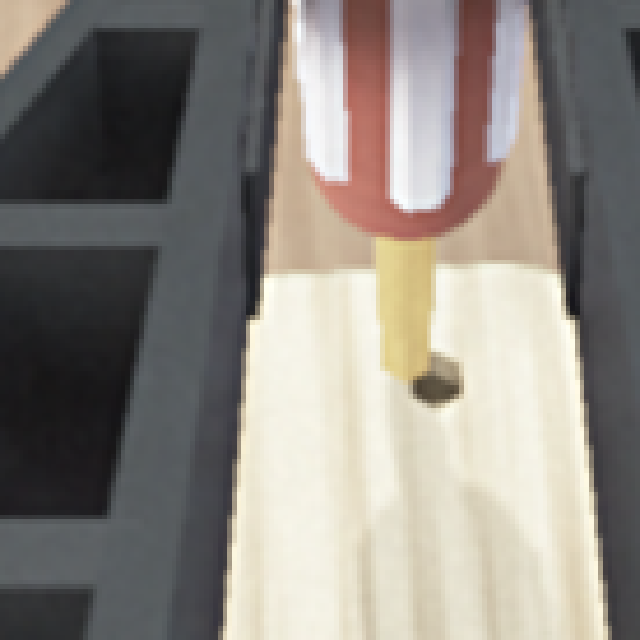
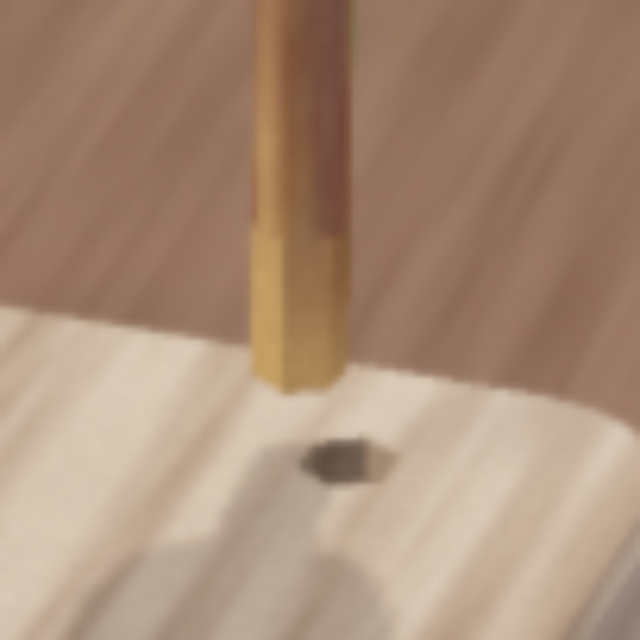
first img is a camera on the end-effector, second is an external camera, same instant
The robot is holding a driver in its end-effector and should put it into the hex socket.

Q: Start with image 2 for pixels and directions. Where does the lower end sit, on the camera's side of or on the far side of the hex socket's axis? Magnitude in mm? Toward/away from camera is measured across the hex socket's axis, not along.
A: 1.9 mm to the far side
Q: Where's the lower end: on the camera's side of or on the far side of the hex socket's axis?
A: Far side
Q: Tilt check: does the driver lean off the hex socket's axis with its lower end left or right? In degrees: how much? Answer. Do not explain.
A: 1 degree left
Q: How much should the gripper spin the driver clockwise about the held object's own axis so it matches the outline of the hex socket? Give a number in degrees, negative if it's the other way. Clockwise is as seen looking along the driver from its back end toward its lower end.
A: -3
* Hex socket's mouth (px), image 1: [436, 380]
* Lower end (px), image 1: [404, 356]
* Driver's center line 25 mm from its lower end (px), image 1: [405, 238]
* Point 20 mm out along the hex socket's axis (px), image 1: [440, 303]
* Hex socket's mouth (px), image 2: [348, 461]
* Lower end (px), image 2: [300, 377]
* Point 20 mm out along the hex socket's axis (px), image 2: [343, 156]
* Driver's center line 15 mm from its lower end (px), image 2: [302, 141]
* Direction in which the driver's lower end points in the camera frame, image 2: [0.00, 0.93, 0.37]
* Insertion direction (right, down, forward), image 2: [0.02, 0.91, 0.42]
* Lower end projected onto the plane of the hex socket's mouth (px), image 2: [301, 446]
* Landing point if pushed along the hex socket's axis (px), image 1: [404, 373]
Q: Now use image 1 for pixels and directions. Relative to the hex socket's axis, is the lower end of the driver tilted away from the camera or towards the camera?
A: Towards
